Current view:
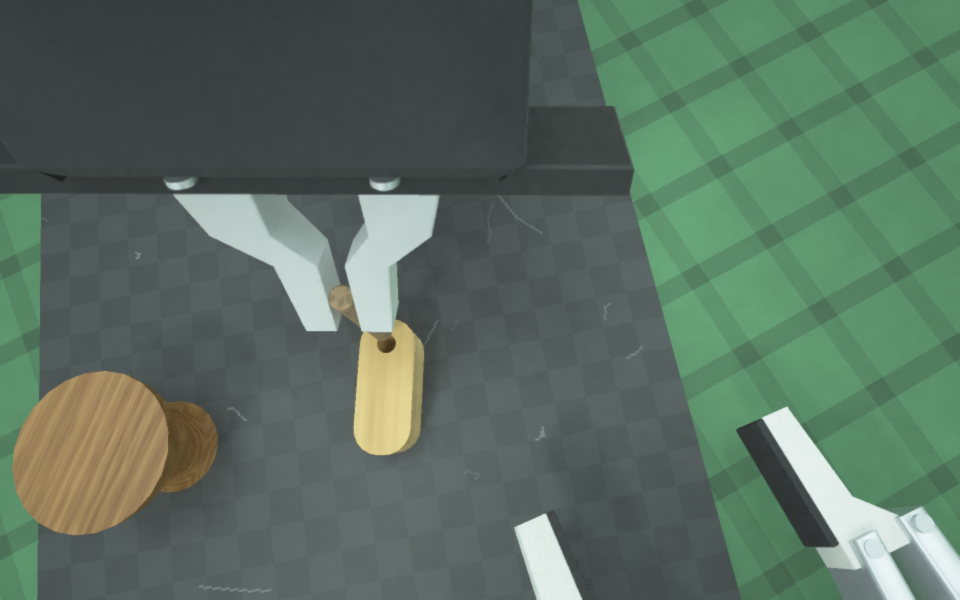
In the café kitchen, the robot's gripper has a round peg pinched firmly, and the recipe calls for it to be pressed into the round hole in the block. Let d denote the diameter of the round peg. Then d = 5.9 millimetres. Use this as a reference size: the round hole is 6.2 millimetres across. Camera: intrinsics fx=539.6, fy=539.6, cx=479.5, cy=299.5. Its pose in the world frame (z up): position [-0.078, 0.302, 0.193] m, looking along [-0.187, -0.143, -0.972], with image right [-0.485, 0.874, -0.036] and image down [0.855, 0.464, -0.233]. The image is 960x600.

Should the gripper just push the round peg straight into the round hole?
Not yet. Move the round peg 0.6 mm left and 2.3 mm down in the image. Then slide it straight in.

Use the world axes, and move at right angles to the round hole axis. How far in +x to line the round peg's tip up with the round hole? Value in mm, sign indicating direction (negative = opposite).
2.4

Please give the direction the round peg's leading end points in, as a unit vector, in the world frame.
[0.00, 0.00, -1.00]

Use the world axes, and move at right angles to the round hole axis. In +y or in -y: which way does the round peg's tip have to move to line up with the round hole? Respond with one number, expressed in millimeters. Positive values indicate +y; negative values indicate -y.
0.6

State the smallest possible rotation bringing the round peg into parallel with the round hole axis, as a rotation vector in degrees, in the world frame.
[0, 0, 0]

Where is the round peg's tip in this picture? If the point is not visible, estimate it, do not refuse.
[382, 331]

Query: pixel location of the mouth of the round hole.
[386, 343]

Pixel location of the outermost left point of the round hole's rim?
[376, 343]

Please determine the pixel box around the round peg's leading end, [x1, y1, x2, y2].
[373, 322, 392, 340]

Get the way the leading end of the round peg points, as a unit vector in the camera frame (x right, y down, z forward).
[0.04, 0.23, 0.97]

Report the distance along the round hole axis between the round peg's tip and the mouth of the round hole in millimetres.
Unclear when looking along the axis: roughly 2 to 21 mm. A side view would help.

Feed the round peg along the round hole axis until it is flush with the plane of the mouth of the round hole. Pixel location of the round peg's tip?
[388, 336]

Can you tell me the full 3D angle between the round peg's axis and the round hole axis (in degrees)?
0°
